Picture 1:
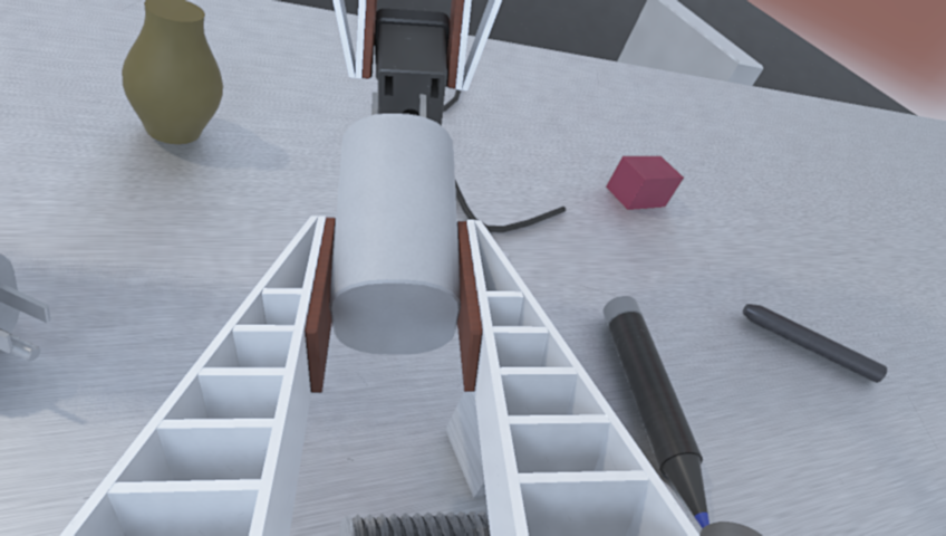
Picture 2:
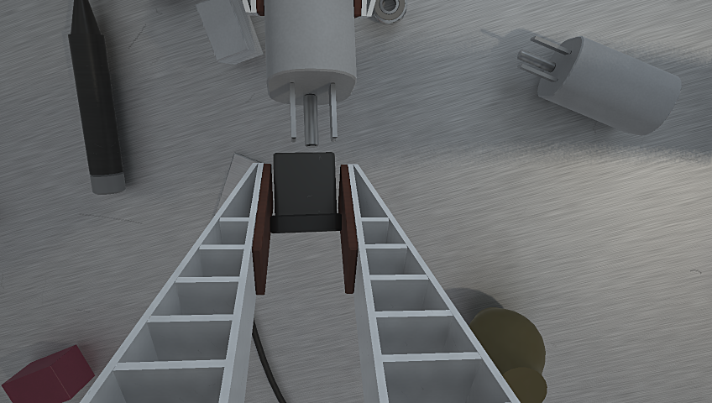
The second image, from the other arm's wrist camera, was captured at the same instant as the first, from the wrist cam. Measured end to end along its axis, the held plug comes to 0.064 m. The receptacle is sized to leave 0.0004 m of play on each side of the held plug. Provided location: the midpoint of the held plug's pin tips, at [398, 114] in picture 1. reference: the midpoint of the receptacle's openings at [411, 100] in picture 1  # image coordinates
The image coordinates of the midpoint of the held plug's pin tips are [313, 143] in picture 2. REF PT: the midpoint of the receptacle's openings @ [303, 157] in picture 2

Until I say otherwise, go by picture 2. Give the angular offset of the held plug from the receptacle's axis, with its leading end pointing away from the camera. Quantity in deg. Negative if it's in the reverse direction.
0
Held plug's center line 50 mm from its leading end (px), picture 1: [396, 269]
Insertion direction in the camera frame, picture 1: [-0.05, -0.86, 0.51]
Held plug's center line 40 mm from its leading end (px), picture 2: [308, 24]
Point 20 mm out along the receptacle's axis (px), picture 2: [301, 97]
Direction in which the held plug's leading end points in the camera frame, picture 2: [0.04, 1.00, -0.06]
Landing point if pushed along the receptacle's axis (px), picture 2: [313, 158]
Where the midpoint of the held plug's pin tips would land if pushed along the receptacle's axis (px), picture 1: [399, 102]
